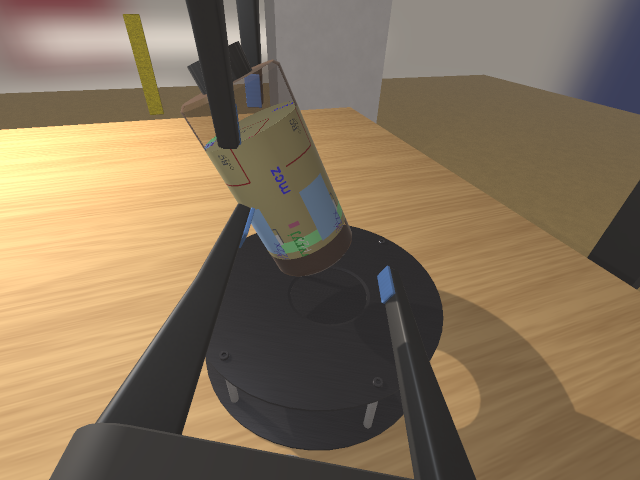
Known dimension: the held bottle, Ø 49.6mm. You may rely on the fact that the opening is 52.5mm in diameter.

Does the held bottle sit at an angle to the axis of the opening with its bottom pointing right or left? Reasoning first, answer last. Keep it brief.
Bottom at [315, 249]
50 mm back along its center line: [279, 180]
If it were straight, that would be at [317, 174]
The difference has a component of 38.2 px left
At about 1.89 px/mm, that's 38.2 / 1.89 = 20.2 mm
Its top leans asin(20.2 / 50) = 24° that way, so its bottom points right
So: right
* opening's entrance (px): [328, 292]
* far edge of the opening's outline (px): [329, 267]
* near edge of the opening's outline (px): [328, 323]
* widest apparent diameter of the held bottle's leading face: 74 px
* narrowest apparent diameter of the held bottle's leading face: 41 px
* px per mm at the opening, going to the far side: 1.1
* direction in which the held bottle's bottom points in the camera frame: [0.38, 0.75, 0.54]

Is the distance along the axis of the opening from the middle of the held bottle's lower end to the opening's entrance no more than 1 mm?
no
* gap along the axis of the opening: 37.9 mm
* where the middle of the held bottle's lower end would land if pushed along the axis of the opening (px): [314, 292]
